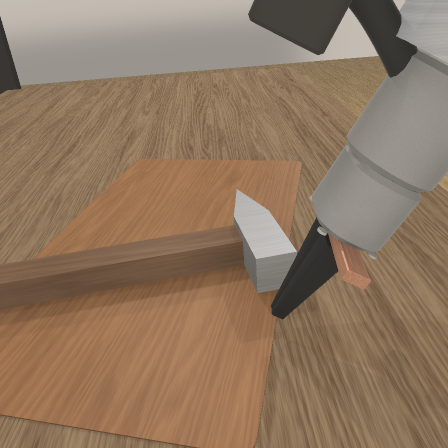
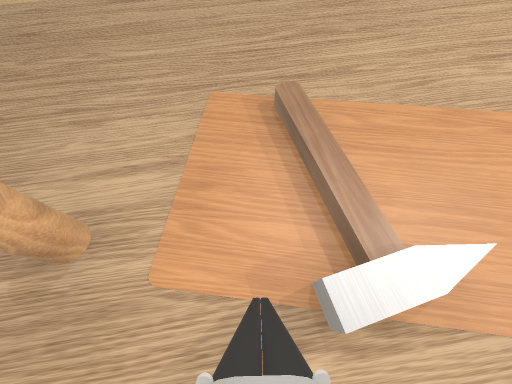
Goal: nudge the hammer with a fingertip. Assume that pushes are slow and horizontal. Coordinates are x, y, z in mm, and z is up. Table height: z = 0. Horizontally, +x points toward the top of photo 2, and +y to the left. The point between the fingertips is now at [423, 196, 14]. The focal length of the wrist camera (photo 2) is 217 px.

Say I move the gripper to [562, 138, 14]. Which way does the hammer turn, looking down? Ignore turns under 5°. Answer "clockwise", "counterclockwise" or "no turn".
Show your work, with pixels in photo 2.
The push goes from [260, 303] to [324, 129].
In photo 2, it goes mostly up.
The center of mass is at [381, 265].
The push's line passes left of the center of mass.
Pushing up, left of the center of mass, turns it clockwise.
Answer: clockwise
